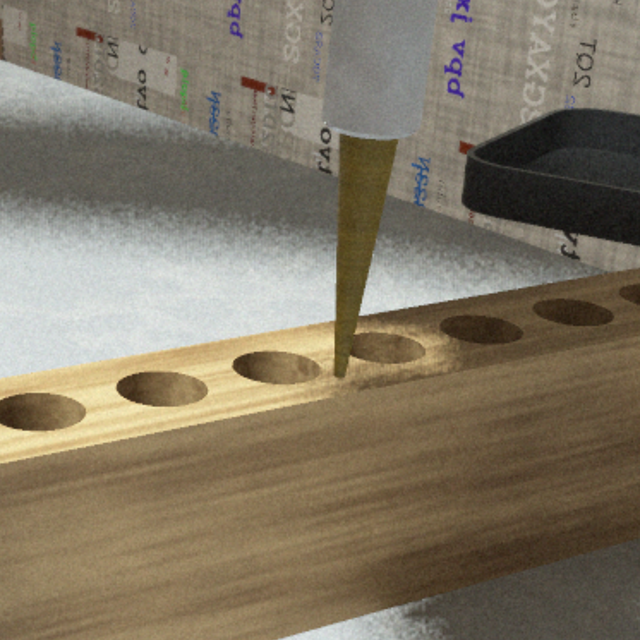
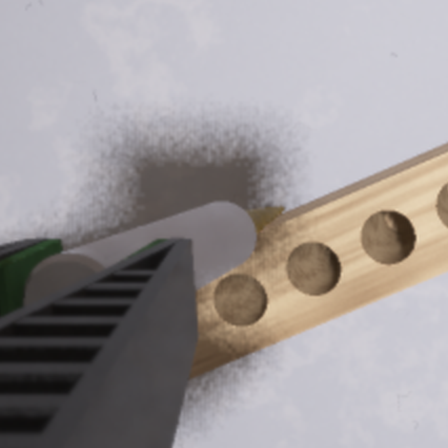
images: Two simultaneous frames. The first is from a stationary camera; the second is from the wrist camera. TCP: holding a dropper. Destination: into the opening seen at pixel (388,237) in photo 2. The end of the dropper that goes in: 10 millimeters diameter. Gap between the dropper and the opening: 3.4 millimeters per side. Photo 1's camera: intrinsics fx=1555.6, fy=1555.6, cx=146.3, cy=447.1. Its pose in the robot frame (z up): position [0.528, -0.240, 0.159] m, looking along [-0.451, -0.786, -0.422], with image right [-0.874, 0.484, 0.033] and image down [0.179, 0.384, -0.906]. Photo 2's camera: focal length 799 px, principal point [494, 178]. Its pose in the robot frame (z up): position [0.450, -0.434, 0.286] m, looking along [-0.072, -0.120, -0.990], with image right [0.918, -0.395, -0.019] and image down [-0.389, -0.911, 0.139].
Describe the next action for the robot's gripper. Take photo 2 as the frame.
Swing the dropper's rear end 2° toward the bottom of the picture, pivoting on its tip. Move the dropper 30.3 mm right and 9.8 mm toward the bottom of the picture. Then guide it straight in.
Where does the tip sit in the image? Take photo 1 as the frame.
[339, 375]
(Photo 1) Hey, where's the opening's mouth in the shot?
[162, 388]
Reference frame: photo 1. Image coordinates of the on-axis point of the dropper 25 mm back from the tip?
[355, 241]
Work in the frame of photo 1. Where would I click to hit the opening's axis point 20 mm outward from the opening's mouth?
[166, 284]
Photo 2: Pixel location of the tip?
[281, 208]
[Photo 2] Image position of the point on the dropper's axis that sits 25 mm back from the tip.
[252, 221]
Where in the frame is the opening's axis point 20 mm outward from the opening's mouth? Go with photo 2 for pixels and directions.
[377, 252]
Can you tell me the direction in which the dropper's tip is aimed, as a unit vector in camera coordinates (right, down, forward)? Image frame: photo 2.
[0.04, -0.10, 0.99]
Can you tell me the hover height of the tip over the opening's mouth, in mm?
6.3
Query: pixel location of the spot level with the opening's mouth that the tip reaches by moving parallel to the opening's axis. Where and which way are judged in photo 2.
[287, 205]
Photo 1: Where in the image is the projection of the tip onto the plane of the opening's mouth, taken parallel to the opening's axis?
[336, 408]
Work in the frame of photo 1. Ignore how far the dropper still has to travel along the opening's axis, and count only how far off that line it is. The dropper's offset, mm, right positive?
31.6 mm
